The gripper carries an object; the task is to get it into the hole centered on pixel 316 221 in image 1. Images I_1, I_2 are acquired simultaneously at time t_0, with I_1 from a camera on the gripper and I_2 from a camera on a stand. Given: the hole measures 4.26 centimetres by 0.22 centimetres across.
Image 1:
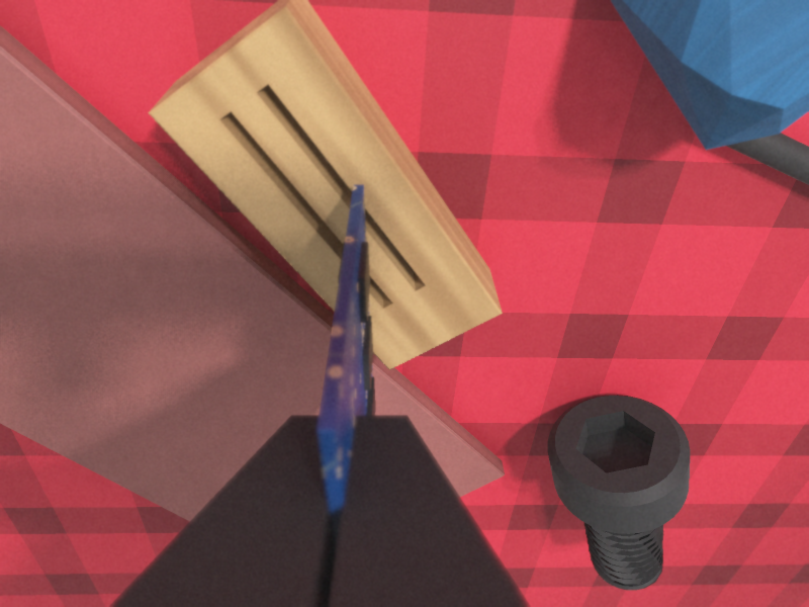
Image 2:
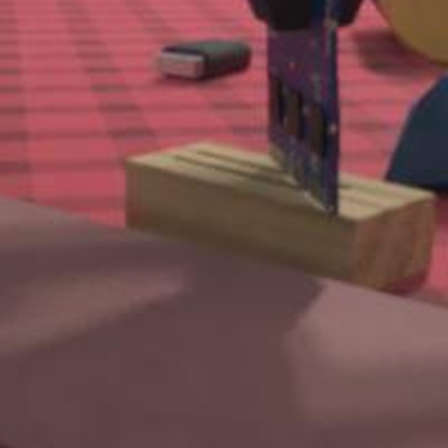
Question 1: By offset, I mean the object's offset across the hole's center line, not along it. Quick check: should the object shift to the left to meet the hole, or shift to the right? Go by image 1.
It should shift to the left.
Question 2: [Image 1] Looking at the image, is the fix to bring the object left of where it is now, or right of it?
The fix is to bring it left.
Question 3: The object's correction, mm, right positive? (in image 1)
-9.1 mm
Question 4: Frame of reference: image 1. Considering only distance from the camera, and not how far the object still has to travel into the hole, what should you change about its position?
Move it closer to the camera
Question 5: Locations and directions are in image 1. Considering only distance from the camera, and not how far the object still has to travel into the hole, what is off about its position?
It is too far from the camera
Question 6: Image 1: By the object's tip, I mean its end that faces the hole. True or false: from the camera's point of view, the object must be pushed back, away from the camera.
False
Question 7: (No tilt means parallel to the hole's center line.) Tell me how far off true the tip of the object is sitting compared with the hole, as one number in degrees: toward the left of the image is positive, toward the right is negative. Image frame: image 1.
-2°
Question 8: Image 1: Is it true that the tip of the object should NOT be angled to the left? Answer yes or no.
no
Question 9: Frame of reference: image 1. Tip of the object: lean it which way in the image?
Left
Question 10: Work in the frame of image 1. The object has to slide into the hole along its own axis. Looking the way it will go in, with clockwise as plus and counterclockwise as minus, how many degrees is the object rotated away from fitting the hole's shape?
+33°
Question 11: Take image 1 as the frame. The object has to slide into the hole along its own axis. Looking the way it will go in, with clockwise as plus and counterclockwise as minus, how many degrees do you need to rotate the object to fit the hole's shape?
-33°
